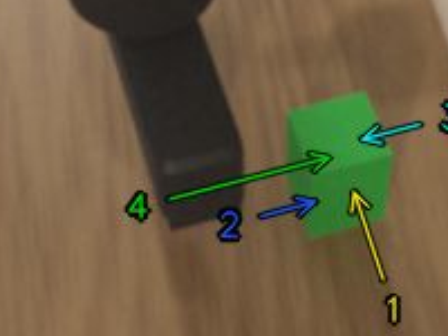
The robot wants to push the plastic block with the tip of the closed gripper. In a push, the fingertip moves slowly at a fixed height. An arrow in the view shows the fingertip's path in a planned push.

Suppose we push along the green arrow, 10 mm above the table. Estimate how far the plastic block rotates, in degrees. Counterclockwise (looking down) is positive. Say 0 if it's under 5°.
-29
